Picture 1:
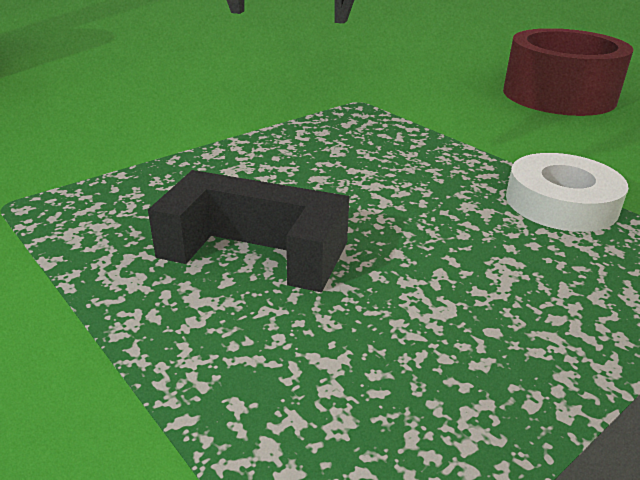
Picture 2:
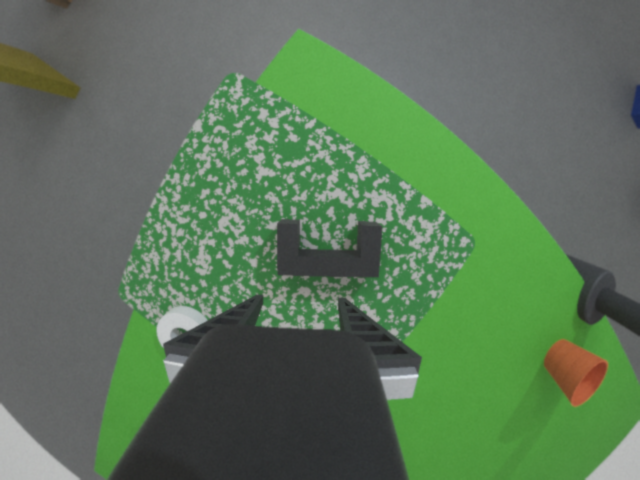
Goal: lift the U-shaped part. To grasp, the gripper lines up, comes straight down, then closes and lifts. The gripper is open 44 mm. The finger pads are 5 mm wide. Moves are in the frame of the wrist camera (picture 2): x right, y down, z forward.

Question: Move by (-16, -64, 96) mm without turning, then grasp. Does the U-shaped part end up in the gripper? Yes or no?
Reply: No

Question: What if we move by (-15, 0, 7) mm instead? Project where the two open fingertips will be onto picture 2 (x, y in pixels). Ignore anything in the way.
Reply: (242, 295) and (312, 299)

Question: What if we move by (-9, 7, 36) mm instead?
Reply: (261, 297) and (322, 299)
